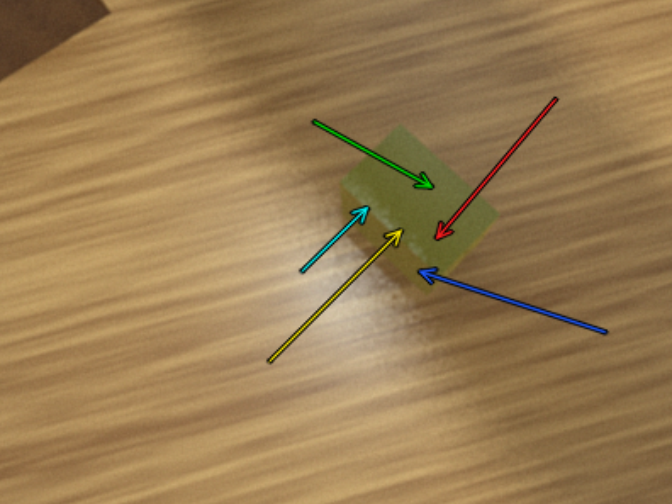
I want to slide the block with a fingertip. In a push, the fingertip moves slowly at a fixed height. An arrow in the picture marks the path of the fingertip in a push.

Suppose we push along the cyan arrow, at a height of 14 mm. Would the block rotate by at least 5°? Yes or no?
Yes
